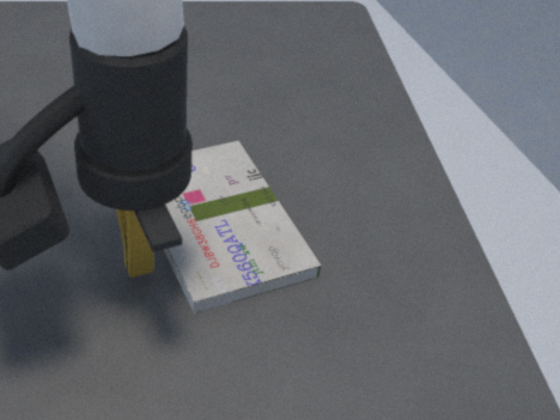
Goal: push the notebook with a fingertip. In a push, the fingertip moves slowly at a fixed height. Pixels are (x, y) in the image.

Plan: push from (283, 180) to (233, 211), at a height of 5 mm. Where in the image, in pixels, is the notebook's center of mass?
(218, 218)

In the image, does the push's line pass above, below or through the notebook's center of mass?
Through it

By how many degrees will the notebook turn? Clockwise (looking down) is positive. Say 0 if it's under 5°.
0
